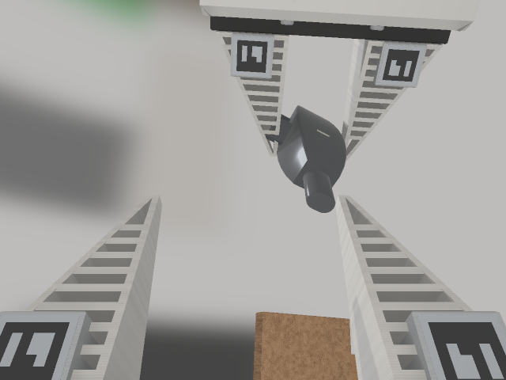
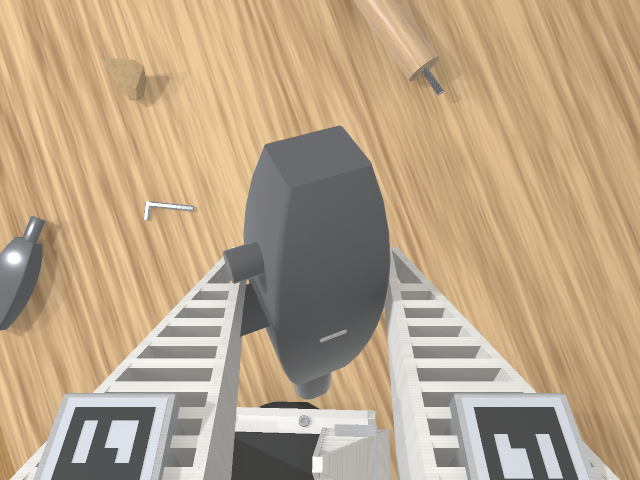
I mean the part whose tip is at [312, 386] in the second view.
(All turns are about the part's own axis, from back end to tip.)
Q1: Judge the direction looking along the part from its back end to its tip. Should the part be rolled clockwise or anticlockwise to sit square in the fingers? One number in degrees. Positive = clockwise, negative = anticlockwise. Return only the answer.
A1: 23.8
